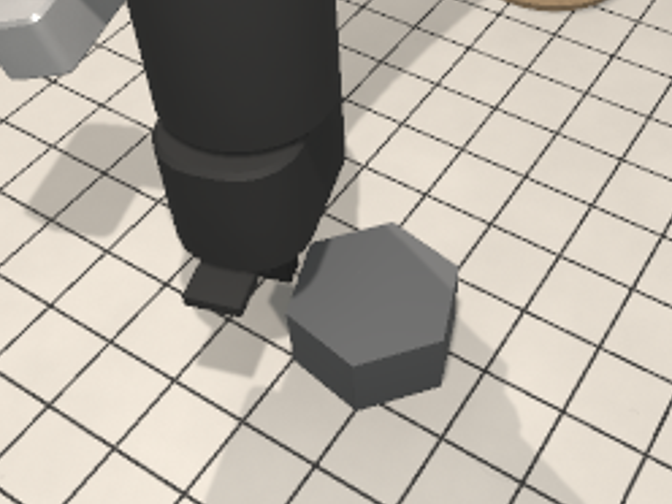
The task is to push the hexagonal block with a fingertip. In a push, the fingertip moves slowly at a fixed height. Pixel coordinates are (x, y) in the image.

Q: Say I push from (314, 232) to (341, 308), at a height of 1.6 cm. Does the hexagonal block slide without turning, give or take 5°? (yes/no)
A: no
